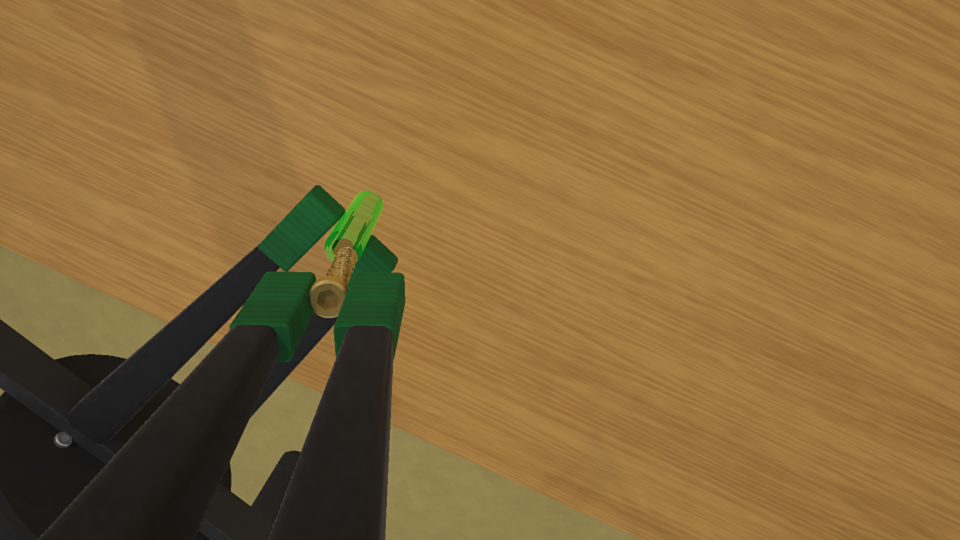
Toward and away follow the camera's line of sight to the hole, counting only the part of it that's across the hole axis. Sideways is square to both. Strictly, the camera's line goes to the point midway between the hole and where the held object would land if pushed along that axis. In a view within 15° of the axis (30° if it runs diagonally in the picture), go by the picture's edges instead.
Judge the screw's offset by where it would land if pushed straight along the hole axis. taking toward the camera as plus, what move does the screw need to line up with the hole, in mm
+1 mm
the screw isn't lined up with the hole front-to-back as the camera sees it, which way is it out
back, away from the camera
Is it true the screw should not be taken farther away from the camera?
Yes
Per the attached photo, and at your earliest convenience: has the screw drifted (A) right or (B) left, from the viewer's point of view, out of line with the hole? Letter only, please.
A
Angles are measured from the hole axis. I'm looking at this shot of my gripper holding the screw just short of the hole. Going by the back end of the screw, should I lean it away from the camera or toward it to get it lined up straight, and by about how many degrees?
Away from the camera, 5°
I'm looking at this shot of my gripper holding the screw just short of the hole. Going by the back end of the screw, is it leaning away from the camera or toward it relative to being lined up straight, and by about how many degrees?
Toward the camera, 5°
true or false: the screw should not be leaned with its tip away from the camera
true
